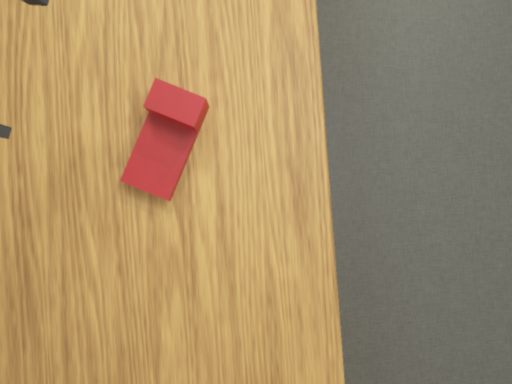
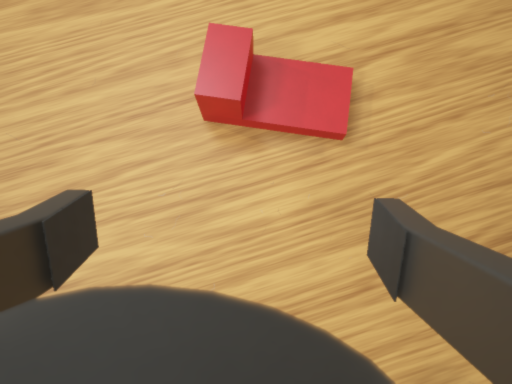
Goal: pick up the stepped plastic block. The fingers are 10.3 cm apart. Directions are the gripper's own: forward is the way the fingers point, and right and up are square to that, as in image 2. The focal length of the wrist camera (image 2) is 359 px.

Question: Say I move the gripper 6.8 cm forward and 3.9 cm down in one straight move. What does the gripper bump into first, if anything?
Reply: Nothing

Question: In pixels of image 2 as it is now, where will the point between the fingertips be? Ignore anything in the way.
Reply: (241, 240)

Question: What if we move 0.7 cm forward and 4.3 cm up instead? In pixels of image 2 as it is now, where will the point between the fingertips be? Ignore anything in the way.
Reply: (234, 104)

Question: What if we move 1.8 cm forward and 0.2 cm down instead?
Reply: (235, 211)

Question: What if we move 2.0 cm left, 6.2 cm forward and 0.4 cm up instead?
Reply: (203, 171)

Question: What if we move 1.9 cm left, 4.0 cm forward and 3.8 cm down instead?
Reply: (201, 260)

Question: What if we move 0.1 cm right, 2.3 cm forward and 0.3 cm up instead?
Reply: (238, 196)

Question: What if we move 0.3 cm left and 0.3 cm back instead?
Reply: (224, 226)
